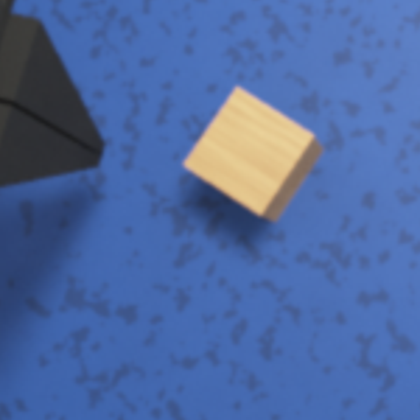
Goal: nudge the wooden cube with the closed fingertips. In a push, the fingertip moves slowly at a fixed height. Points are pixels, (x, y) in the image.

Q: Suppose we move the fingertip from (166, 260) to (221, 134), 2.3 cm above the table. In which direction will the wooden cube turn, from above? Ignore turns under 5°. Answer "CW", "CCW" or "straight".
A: CW
